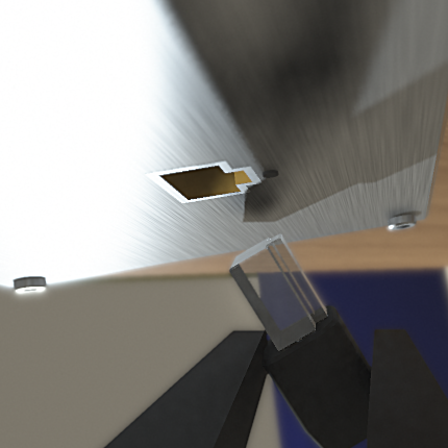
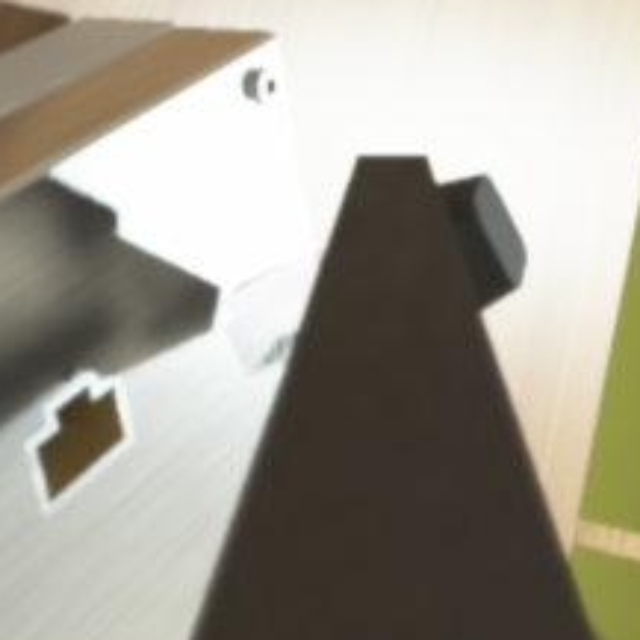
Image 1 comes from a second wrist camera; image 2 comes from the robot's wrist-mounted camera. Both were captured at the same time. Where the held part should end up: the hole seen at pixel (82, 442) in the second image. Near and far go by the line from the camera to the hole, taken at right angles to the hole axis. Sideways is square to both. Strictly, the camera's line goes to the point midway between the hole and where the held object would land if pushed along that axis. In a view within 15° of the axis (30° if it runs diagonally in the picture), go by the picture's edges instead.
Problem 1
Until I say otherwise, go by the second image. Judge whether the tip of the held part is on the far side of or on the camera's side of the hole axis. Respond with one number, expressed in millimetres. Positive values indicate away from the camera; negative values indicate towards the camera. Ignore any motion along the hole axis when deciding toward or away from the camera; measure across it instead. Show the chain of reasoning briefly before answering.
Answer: The second image: leading end at (249, 331), hole at (82, 442)
The first image: leading end at (249, 252), hole at (202, 183)
Let g be the gap along the axis, d the offset away from the second image's camera, and s the offset downward in the second image
s ≈ -15.8 mm
In the second image it looks 15.0 mm out along the axis: 0.75 g + 0.66 d + 0.05 s = 15.0
In the first image it looks 11.5 mm out along the axis: 0.95 g + 0.26 d - 0.13 s = 11.5
Solving: g = 4.9 mm, d = 18.3 mm
Final answer: +18.3
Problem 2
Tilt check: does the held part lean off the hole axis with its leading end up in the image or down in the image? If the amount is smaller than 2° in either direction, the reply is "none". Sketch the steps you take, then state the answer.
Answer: Leading end at (249, 331)
30 mm back along its center line: (469, 242)
If it were straight, that would be at (466, 375)
The difference has a component of 133.7 px up in the image
At about 9.13 px/mm, that's 133.7 / 9.13 = 14.6 mm
Its tail end leans asin(14.6 / 30) = 29° that way, so its leading end points down in the image
Final answer: down
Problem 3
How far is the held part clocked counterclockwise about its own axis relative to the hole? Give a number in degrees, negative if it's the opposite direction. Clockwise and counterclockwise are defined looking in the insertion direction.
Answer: -1
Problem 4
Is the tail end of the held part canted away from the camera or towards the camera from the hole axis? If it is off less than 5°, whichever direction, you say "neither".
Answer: neither
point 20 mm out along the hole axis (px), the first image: (221, 342)
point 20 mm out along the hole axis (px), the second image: (226, 482)
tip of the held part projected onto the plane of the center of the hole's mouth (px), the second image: (218, 325)
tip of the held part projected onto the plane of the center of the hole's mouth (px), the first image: (245, 223)
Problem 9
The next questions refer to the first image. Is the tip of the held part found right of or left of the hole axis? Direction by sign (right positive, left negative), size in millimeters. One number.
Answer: +5.2
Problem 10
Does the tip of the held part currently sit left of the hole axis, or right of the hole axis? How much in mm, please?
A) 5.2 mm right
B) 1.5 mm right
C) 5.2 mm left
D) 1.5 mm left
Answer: A
